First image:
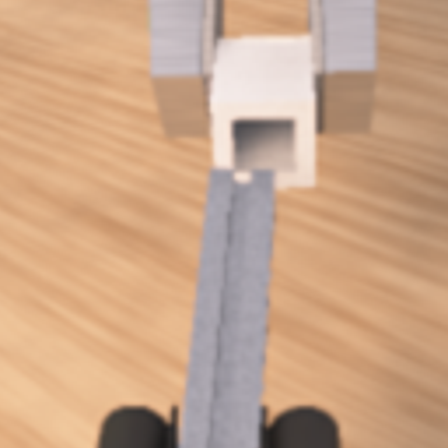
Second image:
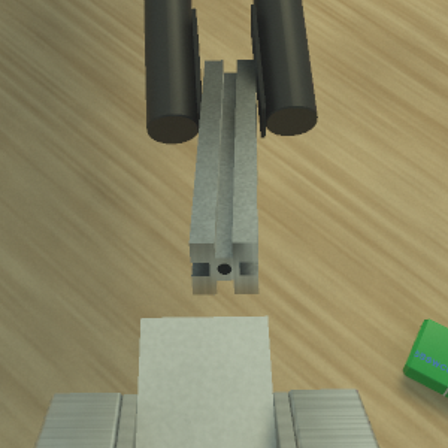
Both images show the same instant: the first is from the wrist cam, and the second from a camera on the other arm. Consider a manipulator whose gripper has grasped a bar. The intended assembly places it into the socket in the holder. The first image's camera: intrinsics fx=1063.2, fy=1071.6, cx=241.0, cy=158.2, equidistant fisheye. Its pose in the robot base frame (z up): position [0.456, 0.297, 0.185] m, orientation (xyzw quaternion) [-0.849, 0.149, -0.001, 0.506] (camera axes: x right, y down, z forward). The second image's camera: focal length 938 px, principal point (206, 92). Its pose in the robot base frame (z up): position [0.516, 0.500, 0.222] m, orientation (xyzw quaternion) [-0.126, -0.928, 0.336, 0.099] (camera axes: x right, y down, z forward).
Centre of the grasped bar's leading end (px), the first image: (243, 190)
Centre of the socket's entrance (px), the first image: (264, 146)
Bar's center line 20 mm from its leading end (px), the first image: (234, 298)
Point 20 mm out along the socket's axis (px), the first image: (262, 218)
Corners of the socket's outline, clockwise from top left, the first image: (230, 119), (295, 117), (296, 172), (233, 173)
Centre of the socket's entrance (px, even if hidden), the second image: (204, 348)
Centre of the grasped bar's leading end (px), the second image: (224, 269)
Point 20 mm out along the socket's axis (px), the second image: (203, 230)
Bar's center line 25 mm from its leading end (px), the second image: (227, 171)
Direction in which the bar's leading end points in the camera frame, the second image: [-0.04, 0.51, -0.86]
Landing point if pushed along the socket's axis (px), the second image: (226, 347)
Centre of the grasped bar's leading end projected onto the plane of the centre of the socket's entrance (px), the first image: (245, 145)
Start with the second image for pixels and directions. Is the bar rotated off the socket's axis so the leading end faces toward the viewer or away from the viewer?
Toward
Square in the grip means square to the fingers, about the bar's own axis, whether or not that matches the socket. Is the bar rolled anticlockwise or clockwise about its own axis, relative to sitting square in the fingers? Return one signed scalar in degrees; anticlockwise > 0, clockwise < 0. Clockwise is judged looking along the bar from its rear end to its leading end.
1
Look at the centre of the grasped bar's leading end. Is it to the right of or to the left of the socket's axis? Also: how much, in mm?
3 mm right
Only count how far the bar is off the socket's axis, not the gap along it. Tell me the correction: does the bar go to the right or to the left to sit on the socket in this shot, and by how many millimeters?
To the left, 3 millimeters
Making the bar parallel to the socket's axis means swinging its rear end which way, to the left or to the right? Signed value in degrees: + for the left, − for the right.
3
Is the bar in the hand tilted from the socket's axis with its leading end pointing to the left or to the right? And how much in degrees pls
3 degrees left
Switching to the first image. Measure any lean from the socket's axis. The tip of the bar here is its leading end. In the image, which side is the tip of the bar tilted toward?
Right
